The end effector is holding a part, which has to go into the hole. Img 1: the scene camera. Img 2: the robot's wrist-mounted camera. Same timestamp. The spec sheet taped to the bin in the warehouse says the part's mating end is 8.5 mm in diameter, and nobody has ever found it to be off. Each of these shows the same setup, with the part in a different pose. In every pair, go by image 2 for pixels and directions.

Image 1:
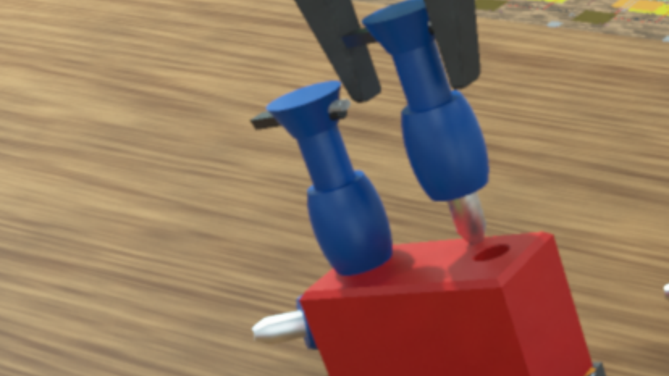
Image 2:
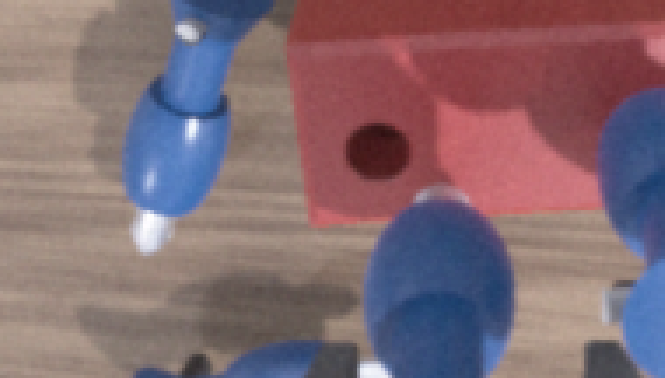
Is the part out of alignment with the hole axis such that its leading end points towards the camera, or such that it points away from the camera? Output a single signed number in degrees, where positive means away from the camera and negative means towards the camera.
0.0

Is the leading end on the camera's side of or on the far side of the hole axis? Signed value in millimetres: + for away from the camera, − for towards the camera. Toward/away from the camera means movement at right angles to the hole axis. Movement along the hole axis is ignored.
6.3

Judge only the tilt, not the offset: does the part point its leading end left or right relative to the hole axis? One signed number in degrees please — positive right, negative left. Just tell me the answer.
0.0

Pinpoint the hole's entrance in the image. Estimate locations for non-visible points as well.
x=378, y=153

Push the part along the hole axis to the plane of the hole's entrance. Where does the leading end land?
x=442, y=195

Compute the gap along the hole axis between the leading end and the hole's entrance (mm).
0.2

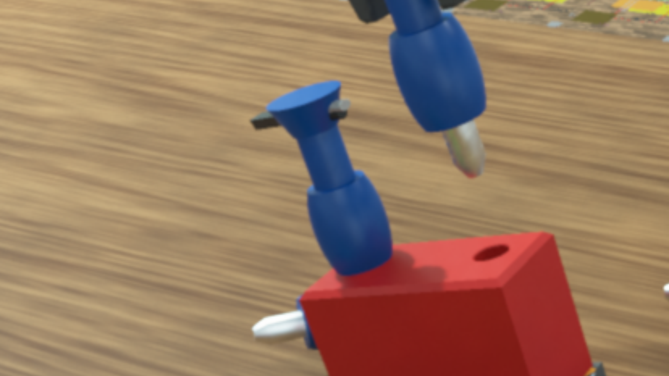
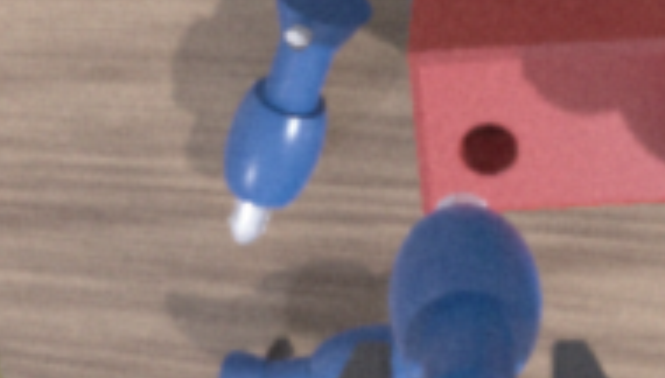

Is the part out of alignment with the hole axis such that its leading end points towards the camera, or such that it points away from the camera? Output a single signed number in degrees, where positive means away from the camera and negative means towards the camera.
2.3

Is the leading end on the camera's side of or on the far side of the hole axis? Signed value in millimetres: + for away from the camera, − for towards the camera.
-2.1

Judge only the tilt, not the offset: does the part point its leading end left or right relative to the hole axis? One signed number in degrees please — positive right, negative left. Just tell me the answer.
-1.4

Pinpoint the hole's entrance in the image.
x=488, y=150

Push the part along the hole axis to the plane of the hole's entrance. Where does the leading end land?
x=460, y=139

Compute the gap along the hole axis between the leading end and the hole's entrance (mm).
22.4
